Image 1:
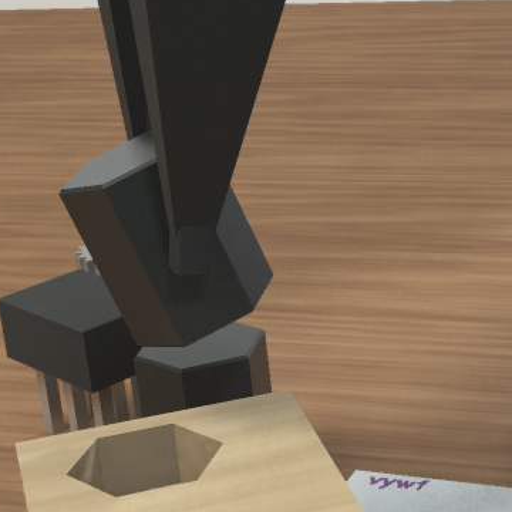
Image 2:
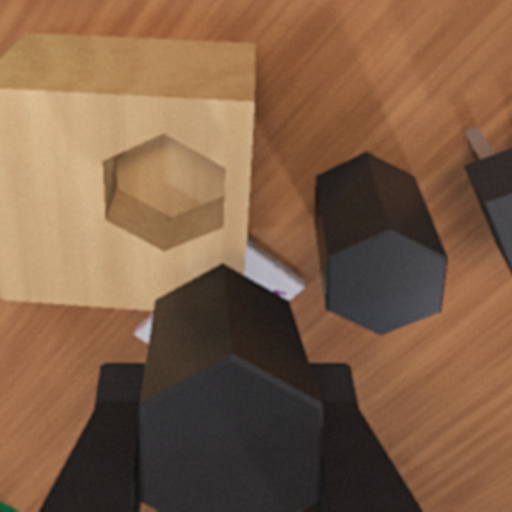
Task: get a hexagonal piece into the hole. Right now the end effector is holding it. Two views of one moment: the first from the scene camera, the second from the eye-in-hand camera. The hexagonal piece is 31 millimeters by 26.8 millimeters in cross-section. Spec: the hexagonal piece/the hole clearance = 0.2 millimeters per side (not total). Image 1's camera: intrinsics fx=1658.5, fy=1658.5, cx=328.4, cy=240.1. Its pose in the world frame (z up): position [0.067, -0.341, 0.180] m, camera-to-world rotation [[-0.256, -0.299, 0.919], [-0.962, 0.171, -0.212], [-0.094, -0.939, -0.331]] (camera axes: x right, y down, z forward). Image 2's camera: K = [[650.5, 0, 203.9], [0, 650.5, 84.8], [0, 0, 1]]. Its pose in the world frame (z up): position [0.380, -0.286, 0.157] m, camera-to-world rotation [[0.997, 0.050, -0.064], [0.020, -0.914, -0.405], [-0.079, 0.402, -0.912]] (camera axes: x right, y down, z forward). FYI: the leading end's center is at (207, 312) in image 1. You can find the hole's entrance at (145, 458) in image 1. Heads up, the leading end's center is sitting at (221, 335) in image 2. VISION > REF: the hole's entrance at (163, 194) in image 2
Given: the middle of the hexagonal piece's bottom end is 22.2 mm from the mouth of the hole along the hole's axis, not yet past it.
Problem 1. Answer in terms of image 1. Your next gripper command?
Tilt the hexagonal piece's tail end 18° to the right and 3° nearer to the camera, pivoting on its leading end. Shift the hexagonal piece 16.1 mm to the left and 16.6 mm nearer to the camera. Then guide it straight in.
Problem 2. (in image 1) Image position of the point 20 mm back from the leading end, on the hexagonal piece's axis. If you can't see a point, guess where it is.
(164, 227)
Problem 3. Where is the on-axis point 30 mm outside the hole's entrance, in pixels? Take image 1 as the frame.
(125, 317)
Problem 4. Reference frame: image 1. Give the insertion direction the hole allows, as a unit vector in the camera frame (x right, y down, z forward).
[0.09, 0.94, 0.33]
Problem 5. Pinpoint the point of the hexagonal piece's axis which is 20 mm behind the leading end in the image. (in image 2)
(225, 392)
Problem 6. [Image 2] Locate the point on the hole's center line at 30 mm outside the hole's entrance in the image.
(141, 286)
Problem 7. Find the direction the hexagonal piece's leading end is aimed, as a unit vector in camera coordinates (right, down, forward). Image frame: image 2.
[-0.01, -0.11, 0.99]
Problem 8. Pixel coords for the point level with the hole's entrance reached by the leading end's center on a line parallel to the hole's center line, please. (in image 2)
(226, 263)
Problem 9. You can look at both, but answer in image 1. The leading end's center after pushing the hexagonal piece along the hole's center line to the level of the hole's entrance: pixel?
(220, 411)
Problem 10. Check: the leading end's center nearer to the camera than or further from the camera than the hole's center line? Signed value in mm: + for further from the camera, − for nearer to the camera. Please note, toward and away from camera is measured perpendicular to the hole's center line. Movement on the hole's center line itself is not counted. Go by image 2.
16.2
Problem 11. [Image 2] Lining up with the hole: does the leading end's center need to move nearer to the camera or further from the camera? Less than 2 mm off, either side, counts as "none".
nearer
